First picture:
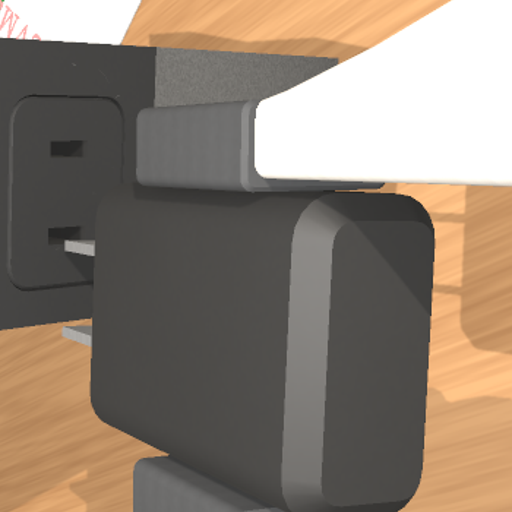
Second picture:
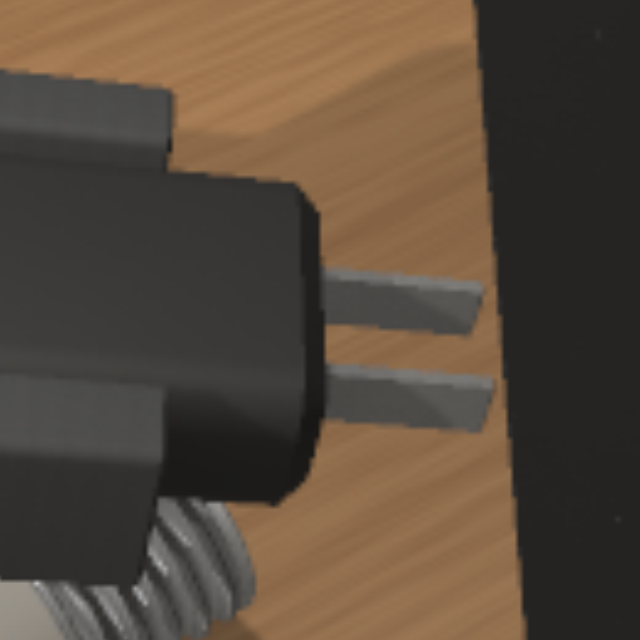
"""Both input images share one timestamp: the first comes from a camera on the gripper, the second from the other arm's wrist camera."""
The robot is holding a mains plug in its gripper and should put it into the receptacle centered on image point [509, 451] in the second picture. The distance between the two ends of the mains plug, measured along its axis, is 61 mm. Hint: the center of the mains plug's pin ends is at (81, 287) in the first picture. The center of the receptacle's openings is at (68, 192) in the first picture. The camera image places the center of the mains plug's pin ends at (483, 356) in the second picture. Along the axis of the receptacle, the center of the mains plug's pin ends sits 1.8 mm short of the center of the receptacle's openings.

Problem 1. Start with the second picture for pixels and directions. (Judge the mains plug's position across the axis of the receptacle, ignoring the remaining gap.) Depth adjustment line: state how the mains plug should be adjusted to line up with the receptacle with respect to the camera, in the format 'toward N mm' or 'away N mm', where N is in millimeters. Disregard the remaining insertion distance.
toward 10.9 mm

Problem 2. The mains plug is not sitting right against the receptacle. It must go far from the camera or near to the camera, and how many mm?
Near to the camera, by 10.9 mm.

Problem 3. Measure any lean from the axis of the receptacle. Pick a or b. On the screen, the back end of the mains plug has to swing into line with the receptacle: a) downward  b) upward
a

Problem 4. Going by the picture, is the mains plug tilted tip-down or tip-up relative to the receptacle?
tip-down

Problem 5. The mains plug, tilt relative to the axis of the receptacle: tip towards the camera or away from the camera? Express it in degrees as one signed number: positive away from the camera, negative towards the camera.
13

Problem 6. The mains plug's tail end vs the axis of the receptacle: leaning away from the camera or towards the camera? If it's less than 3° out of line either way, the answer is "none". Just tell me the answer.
towards

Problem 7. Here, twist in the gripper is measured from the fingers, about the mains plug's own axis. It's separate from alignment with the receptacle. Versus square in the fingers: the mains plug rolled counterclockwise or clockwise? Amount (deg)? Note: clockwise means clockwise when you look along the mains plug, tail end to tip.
clockwise, 2°

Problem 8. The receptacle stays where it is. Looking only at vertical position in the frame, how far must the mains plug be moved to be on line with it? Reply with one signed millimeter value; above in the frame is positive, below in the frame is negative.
-9.1 mm

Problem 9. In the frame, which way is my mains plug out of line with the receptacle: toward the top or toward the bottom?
top

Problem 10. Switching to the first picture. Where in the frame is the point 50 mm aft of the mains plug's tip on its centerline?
(300, 343)

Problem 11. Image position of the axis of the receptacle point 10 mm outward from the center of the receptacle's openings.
(116, 197)

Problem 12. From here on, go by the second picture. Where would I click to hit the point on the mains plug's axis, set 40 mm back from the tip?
(71, 320)

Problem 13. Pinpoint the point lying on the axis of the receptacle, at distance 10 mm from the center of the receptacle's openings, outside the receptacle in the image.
(402, 461)

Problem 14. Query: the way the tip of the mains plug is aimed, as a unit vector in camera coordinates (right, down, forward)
[0.96, 0.13, 0.24]

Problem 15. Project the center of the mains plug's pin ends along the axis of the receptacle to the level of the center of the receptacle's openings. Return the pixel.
(501, 354)

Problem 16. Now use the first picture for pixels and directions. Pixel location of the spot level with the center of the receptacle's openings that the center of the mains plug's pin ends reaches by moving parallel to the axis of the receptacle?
(73, 286)

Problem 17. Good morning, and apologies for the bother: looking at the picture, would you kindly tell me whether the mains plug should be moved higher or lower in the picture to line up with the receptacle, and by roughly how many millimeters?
Higher, by 13.7 mm

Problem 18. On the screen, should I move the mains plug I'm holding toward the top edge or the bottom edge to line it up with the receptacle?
top

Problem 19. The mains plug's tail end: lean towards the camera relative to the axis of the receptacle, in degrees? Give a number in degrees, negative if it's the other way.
16

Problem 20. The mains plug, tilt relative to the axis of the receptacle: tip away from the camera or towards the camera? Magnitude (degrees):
away, 16°
